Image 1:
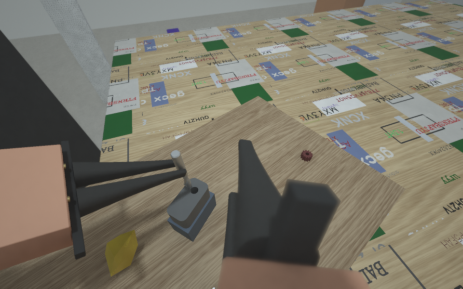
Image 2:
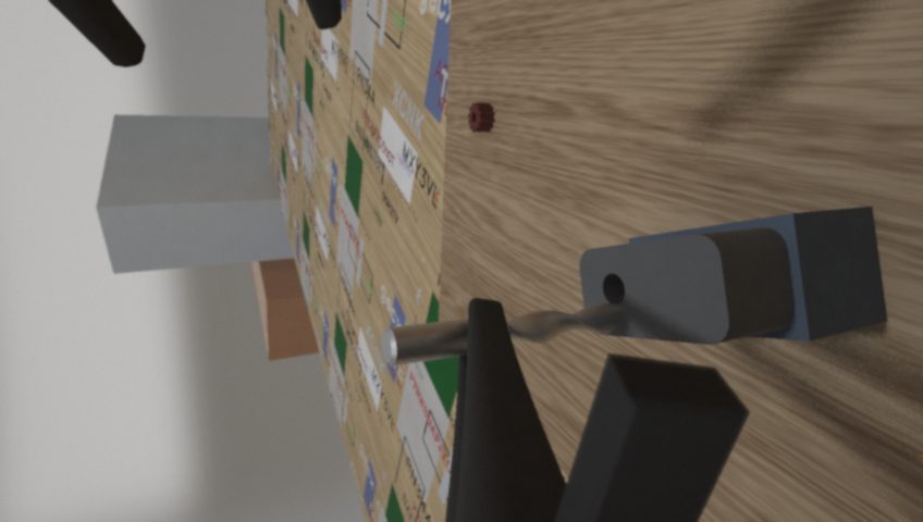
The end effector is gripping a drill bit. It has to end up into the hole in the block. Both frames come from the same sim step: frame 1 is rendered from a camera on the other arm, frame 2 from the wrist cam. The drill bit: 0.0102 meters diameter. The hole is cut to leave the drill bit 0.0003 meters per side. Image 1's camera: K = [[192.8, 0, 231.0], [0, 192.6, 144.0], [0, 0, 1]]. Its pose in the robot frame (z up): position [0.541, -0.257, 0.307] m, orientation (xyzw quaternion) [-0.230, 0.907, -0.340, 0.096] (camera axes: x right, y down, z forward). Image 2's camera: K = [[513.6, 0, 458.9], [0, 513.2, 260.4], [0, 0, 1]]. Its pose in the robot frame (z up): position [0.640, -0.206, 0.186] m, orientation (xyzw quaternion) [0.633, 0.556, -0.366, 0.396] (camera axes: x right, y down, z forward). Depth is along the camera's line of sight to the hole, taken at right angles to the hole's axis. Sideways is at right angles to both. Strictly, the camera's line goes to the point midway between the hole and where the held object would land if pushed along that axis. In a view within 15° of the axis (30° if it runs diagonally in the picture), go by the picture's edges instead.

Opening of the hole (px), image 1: (194, 190)
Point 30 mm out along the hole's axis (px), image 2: (539, 300)
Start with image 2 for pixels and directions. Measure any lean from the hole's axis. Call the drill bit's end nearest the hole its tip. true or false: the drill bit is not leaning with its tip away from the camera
false
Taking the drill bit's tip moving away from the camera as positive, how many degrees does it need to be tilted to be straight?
-3°
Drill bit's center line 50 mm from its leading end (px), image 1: (181, 168)
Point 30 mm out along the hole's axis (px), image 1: (190, 178)
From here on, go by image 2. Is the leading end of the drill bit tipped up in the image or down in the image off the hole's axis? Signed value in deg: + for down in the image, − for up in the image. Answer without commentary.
2
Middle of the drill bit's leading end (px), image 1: (188, 187)
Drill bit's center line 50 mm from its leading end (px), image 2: (488, 333)
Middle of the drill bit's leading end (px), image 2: (615, 317)
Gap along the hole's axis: 0.5 mm
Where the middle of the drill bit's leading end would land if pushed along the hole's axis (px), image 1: (188, 187)
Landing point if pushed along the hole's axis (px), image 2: (617, 316)
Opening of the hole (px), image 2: (613, 289)
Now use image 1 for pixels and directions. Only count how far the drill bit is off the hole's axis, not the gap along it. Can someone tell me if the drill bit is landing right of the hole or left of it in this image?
It's landing left of it.
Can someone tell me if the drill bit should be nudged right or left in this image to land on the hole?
It should be nudged right.
